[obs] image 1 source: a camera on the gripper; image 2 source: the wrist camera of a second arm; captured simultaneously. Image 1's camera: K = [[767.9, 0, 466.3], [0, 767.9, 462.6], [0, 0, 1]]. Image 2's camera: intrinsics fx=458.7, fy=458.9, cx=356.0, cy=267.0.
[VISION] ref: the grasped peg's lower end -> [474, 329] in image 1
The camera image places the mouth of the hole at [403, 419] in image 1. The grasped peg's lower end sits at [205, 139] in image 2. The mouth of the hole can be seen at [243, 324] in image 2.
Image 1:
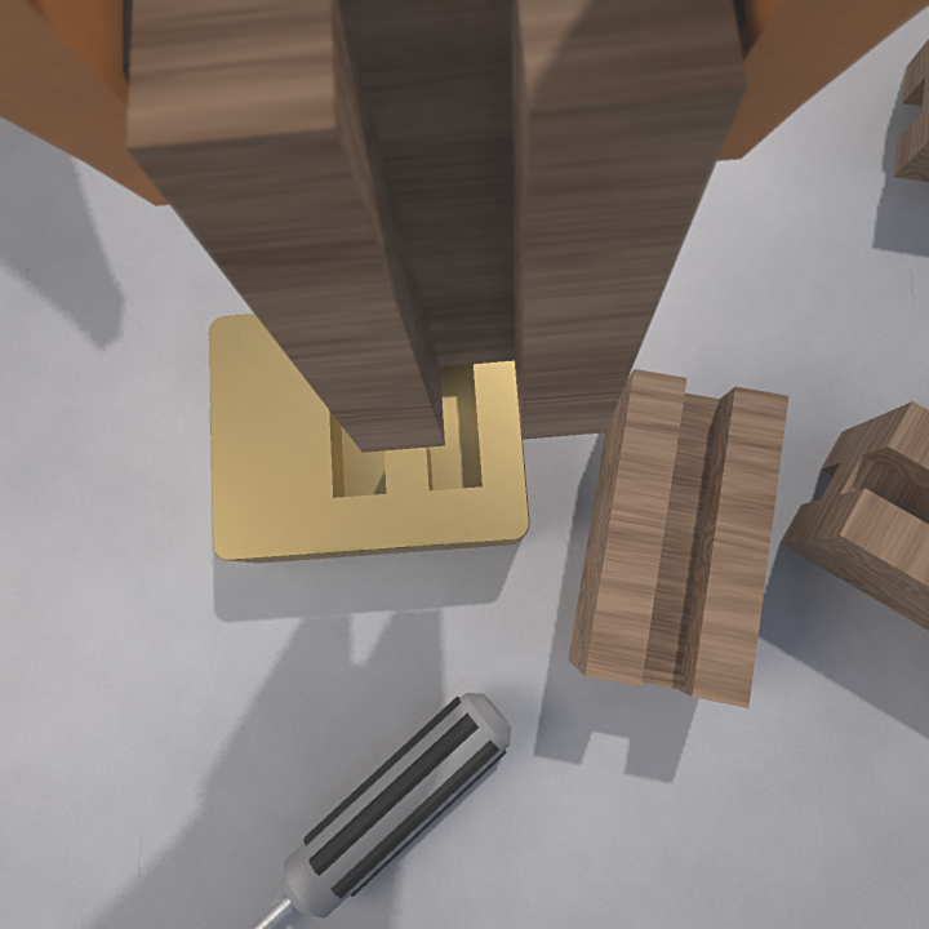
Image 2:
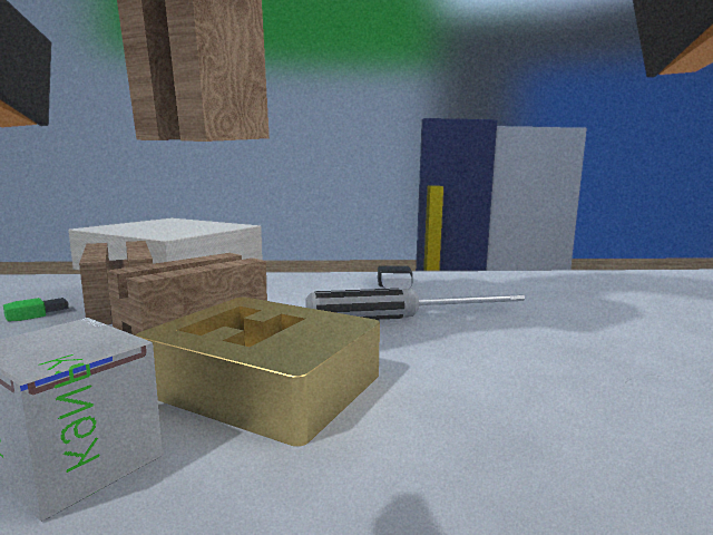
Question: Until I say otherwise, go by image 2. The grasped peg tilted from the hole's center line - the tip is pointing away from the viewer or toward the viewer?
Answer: Away
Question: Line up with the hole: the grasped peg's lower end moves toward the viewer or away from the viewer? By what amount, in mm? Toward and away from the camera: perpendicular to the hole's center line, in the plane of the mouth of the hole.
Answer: Toward, 15.2 mm
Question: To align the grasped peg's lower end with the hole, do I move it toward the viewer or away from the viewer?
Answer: Toward
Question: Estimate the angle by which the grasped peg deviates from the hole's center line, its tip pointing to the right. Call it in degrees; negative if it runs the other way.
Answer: +2
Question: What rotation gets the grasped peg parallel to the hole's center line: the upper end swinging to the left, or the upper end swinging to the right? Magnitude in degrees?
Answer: Right, 2°
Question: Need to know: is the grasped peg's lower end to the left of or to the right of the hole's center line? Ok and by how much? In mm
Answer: Left, 11.3 mm
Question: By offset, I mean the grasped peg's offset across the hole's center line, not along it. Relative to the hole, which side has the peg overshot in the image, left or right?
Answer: Left
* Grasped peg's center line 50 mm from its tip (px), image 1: [444, 100]
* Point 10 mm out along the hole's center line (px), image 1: [398, 410]
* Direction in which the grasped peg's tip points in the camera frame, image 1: [0.06, 0.24, 0.97]
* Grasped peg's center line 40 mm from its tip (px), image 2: [194, 27]
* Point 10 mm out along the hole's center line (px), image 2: [242, 300]
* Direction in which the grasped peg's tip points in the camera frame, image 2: [0.00, 0.95, 0.30]
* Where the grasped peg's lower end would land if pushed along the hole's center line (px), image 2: [215, 314]
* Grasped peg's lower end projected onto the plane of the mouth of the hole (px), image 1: [479, 426]
